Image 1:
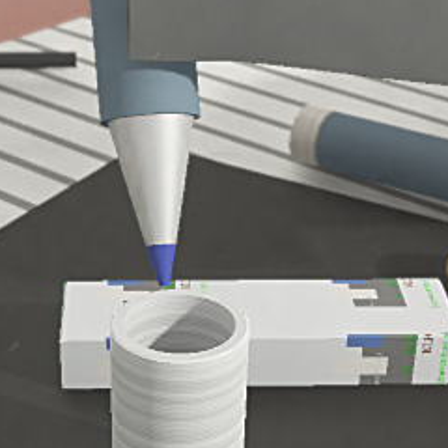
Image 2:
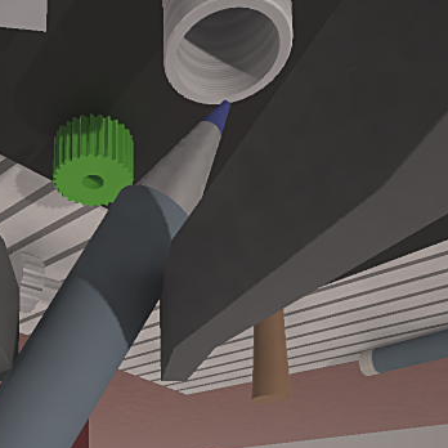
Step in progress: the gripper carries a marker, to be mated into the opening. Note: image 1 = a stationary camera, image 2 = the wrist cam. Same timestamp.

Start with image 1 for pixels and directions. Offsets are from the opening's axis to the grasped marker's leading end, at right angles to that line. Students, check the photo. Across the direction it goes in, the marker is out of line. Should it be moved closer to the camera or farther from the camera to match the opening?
Farther

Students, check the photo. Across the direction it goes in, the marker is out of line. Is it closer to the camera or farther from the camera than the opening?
Closer

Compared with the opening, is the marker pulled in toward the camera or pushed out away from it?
Pulled in

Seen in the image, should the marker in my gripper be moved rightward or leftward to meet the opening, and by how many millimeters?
Rightward, 3.0 mm

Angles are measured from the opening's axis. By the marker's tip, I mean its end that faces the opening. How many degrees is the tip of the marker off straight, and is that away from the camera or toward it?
30°, toward the camera

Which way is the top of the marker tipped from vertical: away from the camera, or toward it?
away

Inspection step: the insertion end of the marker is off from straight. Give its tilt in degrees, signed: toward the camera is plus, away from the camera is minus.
30°

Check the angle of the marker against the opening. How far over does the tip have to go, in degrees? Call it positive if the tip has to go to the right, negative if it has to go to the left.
-5°

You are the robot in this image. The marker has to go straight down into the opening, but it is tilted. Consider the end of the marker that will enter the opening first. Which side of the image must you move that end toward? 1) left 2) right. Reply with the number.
1

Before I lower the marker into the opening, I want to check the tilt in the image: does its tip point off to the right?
Yes
